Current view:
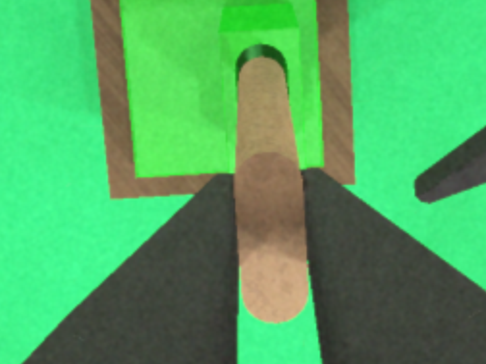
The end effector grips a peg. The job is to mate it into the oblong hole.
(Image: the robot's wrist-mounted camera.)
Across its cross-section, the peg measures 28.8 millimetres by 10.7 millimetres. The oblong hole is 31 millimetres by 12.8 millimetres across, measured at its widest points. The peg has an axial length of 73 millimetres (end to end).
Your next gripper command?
It's lined up and straight, so guide it straight in.
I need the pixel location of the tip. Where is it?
(264, 117)
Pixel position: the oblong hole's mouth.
(263, 105)
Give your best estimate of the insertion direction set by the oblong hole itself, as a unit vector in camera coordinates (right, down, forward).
[-0.01, -0.21, 0.98]
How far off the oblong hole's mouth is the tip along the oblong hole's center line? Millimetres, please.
Unclear when looking along the axis: roughly 0 to 15 mm. A look from the side would settle it.
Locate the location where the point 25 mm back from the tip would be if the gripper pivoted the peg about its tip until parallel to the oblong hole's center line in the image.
(266, 149)
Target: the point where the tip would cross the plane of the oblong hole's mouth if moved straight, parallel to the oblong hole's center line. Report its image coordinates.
(263, 105)
